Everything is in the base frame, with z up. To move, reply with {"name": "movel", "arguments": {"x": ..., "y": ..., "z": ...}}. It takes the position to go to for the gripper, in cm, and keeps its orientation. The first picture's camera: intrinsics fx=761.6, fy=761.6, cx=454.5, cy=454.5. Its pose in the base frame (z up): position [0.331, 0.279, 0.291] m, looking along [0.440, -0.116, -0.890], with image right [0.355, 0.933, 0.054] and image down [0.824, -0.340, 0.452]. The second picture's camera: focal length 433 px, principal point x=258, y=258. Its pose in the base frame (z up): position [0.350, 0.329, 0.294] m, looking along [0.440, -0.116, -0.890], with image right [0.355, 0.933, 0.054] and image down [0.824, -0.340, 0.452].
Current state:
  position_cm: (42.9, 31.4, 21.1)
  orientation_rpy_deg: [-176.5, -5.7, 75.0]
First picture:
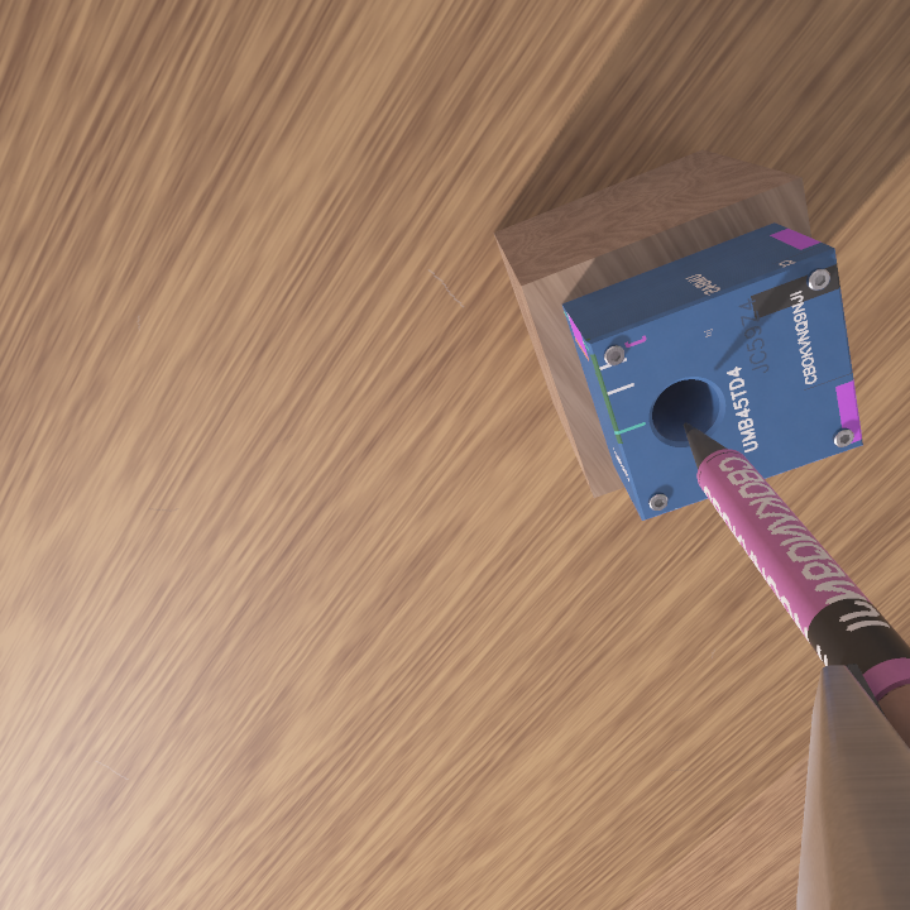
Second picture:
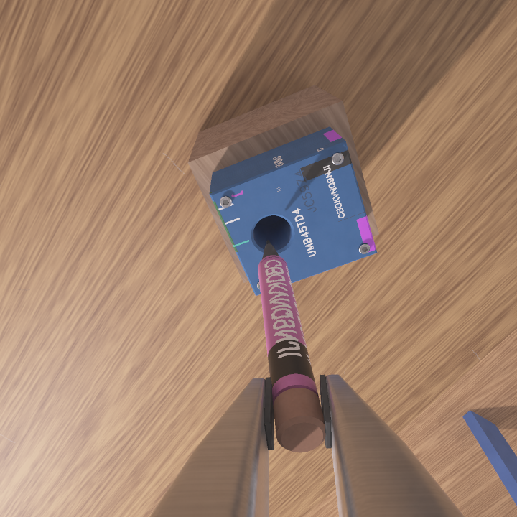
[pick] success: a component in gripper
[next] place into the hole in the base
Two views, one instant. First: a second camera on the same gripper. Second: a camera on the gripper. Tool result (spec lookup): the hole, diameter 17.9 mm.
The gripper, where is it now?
(42.9, 31.4, 21.1)
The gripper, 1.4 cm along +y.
{"name": "movel", "arguments": {"x": 42.9, "y": 32.8, "z": 21.1}}
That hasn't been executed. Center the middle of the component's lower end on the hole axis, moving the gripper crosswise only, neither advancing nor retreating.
{"name": "movel", "arguments": {"x": 43.0, "y": 31.7, "z": 21.1}}
